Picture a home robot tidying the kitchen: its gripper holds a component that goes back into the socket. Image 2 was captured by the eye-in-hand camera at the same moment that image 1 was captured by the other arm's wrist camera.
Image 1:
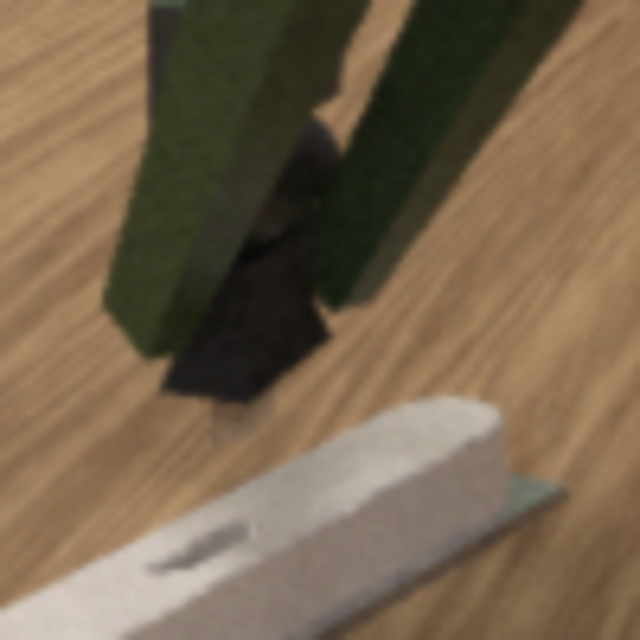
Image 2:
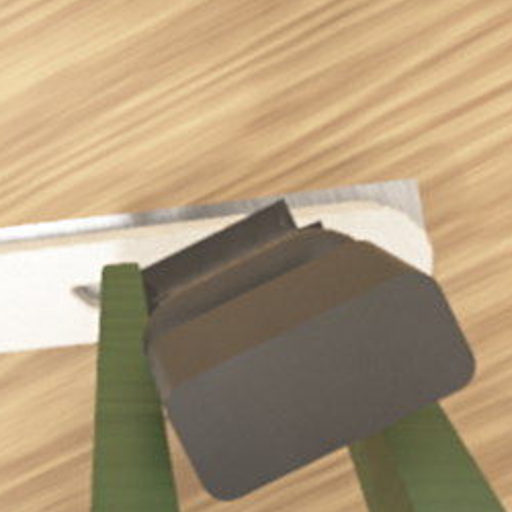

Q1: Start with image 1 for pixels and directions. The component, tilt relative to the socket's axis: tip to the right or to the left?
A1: Left
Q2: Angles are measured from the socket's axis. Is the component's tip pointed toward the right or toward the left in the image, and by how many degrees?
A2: Toward the left, 7°
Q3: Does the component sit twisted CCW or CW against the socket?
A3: It sits twisted 19° CCW.
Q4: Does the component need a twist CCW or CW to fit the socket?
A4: It needs a 19° twist CW.
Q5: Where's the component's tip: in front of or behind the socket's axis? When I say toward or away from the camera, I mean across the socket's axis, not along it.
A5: Behind
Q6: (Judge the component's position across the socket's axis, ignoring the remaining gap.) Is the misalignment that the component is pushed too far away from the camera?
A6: Yes
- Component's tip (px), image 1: (248,427)
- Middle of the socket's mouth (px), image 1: (209,545)
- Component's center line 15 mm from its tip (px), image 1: (248,316)
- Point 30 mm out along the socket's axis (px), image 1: (178,315)
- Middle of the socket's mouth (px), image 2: (122,294)
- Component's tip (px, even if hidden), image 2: (209,257)
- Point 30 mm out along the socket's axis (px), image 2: (125,336)
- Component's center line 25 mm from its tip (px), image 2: (246,300)
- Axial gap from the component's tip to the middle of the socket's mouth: 9 mm
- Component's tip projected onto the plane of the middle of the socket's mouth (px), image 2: (204,249)
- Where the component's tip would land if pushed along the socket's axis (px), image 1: (256,491)
